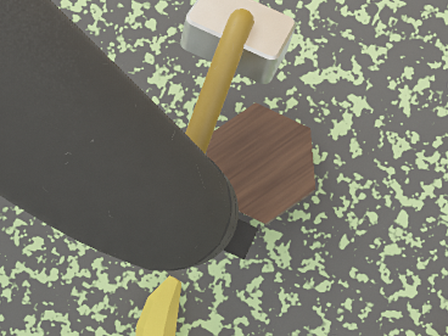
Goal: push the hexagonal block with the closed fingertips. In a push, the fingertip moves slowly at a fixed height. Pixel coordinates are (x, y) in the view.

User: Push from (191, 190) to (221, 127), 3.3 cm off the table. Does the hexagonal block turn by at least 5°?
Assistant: Yes
